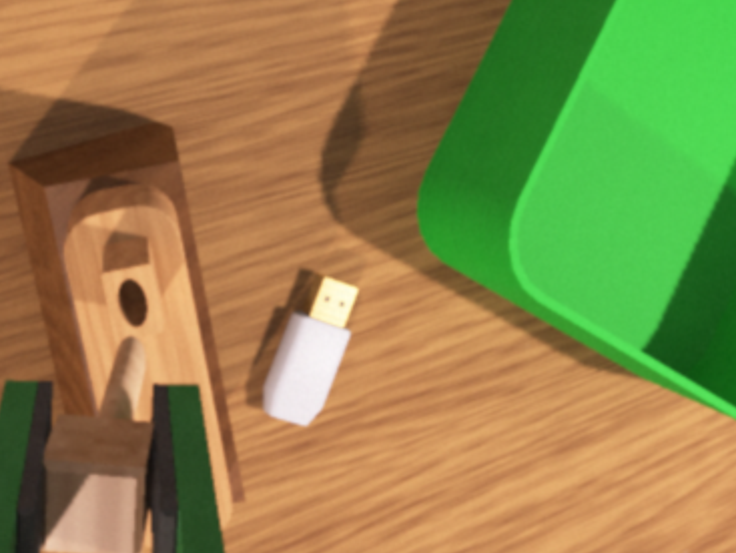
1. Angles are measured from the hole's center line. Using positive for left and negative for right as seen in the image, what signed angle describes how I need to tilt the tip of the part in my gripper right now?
7°
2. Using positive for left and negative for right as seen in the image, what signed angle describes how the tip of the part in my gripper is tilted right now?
-7°
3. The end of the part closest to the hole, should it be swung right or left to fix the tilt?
It should be swung left.
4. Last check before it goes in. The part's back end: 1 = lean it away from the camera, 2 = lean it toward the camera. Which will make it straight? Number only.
2
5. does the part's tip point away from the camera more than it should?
no
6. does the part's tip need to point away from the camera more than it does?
yes
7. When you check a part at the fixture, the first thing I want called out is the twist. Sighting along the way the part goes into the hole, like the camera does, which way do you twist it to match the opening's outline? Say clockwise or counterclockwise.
counterclockwise
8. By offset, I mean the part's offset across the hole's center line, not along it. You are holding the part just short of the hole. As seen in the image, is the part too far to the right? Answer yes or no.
No
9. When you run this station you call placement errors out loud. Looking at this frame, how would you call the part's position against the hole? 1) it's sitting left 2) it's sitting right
1
